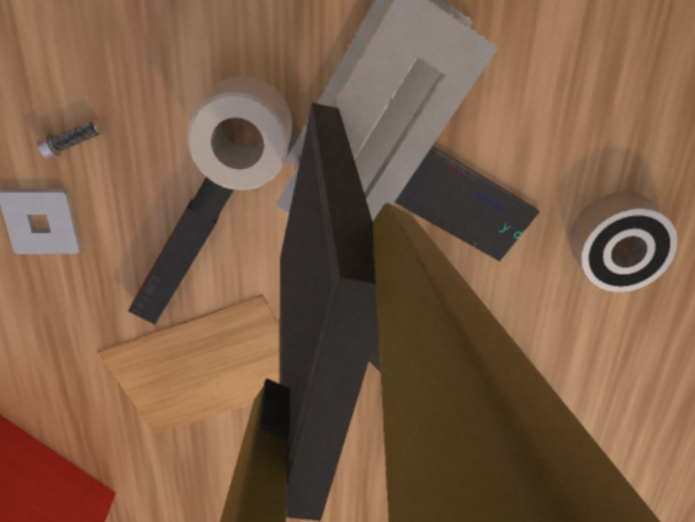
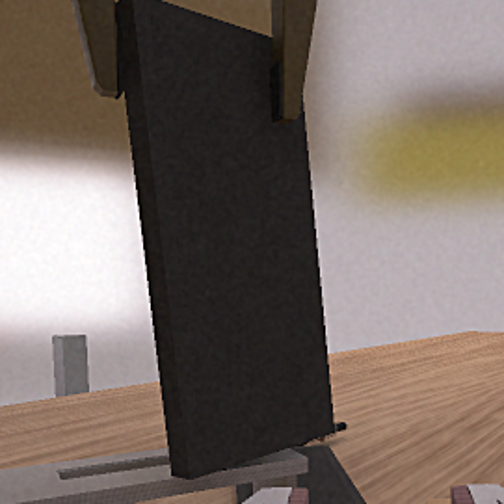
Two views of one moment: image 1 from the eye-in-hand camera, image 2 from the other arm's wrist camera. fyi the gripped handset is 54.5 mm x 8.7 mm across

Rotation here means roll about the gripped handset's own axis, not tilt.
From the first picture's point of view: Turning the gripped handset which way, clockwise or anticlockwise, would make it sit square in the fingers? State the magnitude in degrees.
clockwise, 17°
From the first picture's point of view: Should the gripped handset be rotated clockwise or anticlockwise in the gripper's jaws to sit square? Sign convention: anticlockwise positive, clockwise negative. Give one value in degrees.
-17
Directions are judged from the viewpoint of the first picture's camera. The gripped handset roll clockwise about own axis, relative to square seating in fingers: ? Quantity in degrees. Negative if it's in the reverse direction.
-17
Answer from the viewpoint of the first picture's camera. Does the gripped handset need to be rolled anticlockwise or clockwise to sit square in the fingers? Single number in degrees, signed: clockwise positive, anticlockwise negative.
17
